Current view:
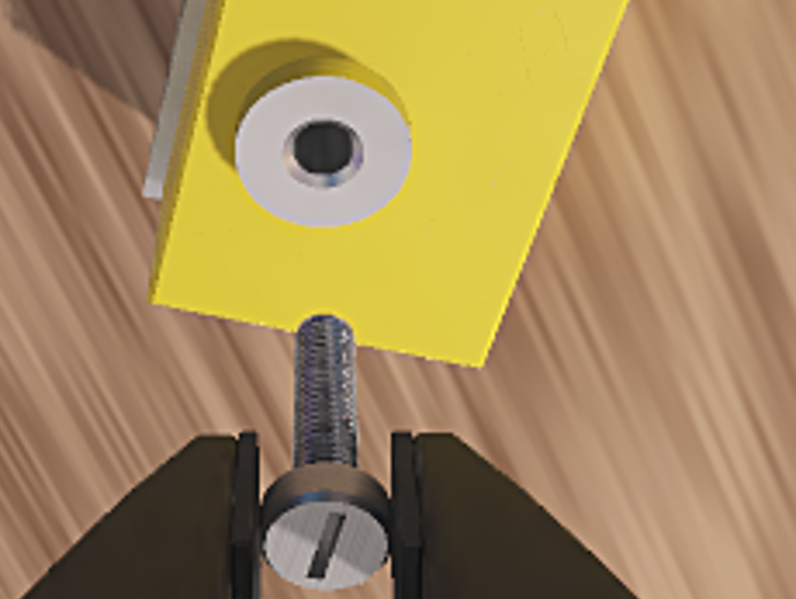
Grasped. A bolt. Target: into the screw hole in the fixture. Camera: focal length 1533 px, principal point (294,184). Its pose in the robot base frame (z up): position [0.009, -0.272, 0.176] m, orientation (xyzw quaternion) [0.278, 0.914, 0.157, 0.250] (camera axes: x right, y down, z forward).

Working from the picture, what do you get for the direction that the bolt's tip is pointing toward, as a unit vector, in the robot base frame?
[0.23, -0.29, -0.93]
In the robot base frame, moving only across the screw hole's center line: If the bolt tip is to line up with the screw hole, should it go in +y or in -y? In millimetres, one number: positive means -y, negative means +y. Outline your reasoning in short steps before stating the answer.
Move right ≈ 0.1 mm, along [-0.73, 0.57, -0.36]
Move away from the camera ≈ 1.3 mm, along [0.64, 0.76, -0.10]
y: 0.1 × 0.57 + 1.3 × 0.76 = 1.0 mm
Final answer: -1.0
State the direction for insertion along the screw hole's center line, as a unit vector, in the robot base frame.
[0.22, -0.30, -0.93]
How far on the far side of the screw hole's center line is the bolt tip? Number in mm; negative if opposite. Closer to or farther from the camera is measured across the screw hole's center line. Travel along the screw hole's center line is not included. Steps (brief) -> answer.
Tip at (324,335), screw hole at (323,154)
Gap along the axis ≈ 36.5 mm
Pushed straight in, it lands at (322,144)
Its miss has a component of 9.3 px toward the camera
Scale that way ≈ 7.13 px/mm
Offset = 9.3 / 7.13 = 1.3 mm
Final answer: -1.3
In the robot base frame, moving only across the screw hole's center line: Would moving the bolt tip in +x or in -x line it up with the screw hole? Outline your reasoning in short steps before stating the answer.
Move right ≈ 0.1 mm, along [-0.73, 0.57, -0.36]
Move away from the camera ≈ 1.3 mm, along [0.64, 0.76, -0.10]
x: 0.1 × -0.73 + 1.3 × 0.64 = 0.8 mm
Final answer: +x
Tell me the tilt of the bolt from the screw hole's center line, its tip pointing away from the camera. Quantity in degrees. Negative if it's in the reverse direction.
1
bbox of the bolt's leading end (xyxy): [295, 312, 353, 358]
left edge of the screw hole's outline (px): (292,154)
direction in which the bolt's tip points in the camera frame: [0.01, -0.53, 0.85]
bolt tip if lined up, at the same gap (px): (325,345)
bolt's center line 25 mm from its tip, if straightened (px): (326,517)
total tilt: 1 deg
